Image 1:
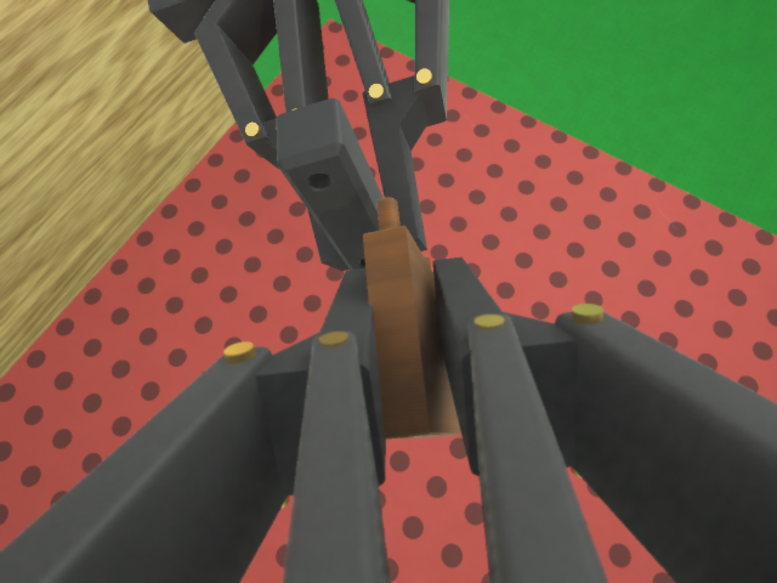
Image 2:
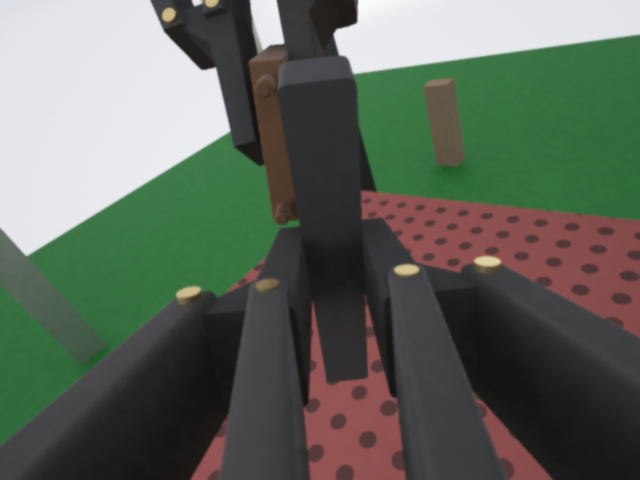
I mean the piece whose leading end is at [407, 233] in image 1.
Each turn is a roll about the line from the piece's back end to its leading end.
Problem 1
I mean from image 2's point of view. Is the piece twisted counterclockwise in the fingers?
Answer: no

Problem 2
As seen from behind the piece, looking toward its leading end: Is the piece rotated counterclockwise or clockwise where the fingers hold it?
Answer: counterclockwise

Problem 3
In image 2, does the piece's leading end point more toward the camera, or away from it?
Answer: toward

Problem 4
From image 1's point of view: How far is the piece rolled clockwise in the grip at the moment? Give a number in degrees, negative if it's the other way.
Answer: -11
